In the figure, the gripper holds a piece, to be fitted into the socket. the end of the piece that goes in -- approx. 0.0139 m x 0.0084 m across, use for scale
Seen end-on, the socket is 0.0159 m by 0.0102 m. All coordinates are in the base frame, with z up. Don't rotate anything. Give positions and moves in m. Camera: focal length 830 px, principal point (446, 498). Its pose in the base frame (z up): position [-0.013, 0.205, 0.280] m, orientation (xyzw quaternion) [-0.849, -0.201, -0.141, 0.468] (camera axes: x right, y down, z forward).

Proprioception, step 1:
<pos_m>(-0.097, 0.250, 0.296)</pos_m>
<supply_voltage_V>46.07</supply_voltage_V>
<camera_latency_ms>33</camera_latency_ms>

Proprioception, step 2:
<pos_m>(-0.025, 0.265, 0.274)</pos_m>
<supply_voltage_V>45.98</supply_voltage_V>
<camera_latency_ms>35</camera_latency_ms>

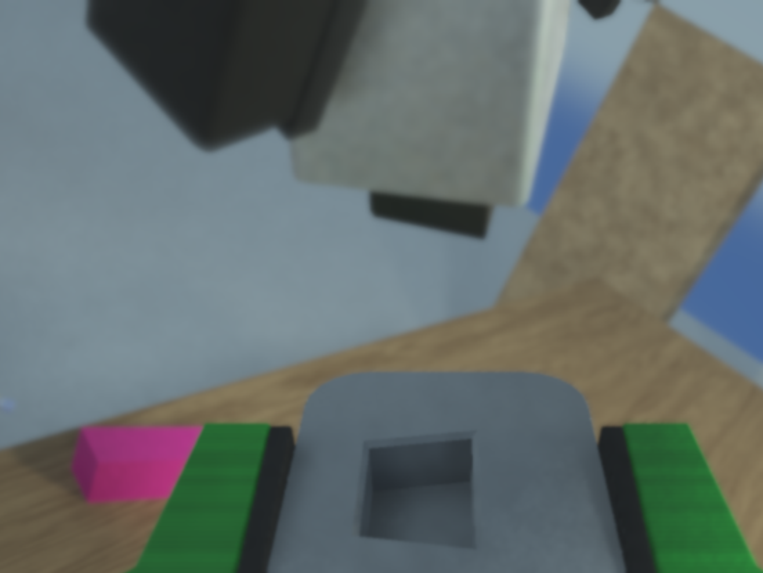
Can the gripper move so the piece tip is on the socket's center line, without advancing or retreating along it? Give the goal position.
(-0.026, 0.262, 0.273)
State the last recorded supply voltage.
45.98 V
